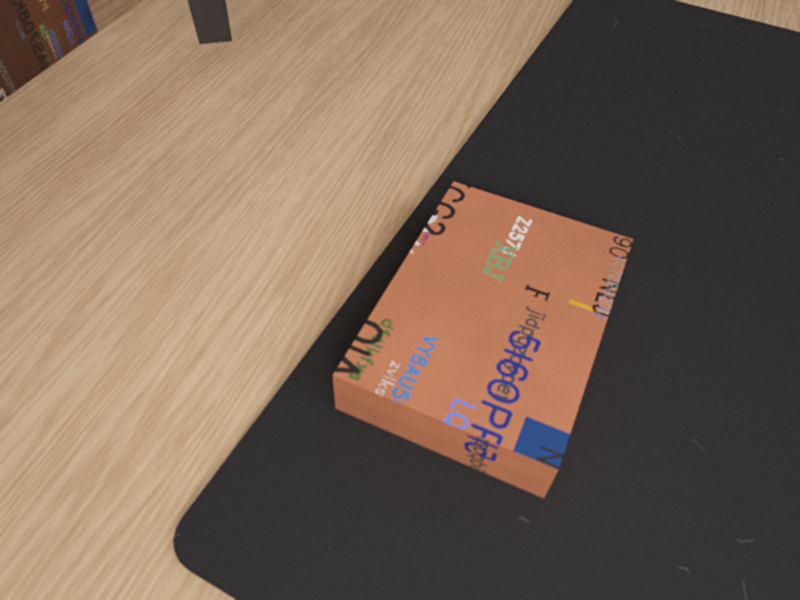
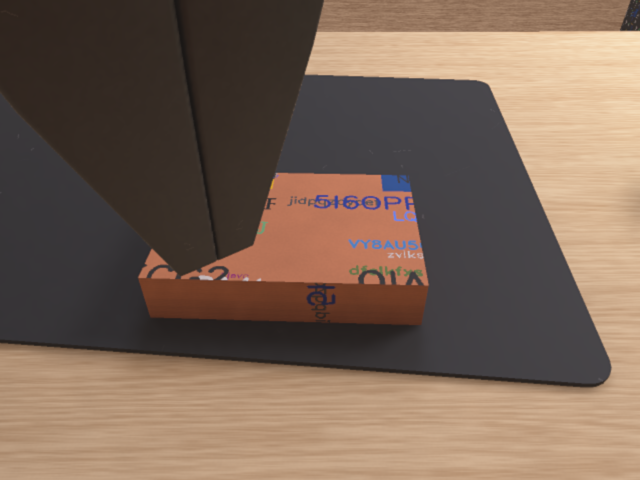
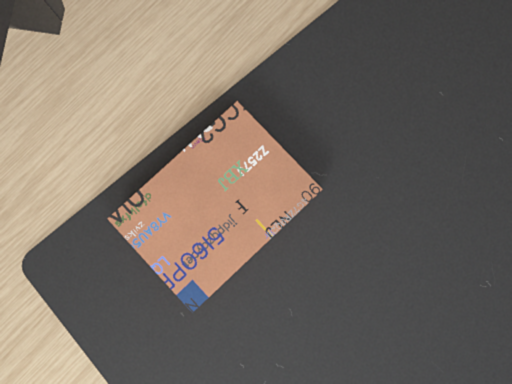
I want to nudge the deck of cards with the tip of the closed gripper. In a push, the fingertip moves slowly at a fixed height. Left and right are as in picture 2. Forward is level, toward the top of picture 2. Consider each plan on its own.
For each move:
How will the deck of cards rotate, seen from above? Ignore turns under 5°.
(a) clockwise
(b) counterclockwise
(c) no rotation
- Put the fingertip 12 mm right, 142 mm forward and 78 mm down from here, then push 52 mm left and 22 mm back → b
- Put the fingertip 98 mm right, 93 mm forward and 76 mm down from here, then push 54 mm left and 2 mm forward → c
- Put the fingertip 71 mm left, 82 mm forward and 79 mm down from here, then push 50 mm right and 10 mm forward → c
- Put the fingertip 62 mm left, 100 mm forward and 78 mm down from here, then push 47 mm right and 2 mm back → c
